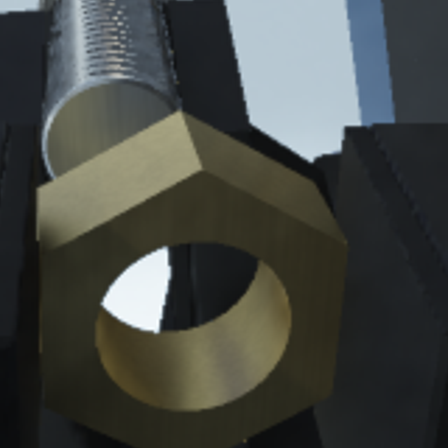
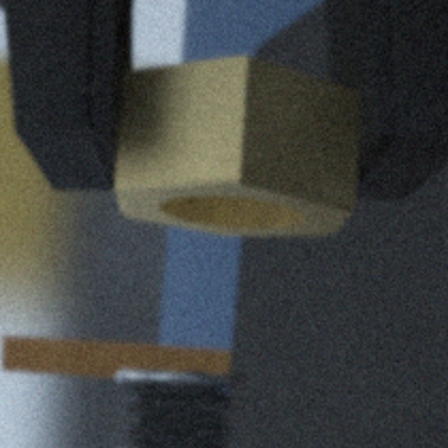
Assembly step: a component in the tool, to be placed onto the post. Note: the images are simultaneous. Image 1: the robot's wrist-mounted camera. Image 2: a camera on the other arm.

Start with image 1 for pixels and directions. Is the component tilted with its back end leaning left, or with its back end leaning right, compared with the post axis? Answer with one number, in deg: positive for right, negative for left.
4
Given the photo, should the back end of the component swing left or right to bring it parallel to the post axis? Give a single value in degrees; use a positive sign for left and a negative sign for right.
4
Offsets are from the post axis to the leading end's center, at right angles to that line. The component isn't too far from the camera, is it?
Yes, it is.
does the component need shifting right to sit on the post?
no
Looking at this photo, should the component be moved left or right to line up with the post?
It should be moved left.
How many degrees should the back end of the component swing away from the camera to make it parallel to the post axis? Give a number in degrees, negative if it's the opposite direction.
1
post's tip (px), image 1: (114, 147)
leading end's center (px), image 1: (174, 256)
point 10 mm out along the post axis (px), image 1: (117, 201)
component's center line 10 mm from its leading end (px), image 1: (194, 327)
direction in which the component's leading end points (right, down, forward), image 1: [-0.06, -0.33, 0.94]
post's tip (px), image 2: (182, 372)
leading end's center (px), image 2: (231, 213)
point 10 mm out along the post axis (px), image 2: (184, 258)
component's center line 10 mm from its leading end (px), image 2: (239, 103)
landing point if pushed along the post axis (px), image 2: (229, 373)
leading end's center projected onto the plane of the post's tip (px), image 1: (163, 175)
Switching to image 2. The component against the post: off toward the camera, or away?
toward the camera
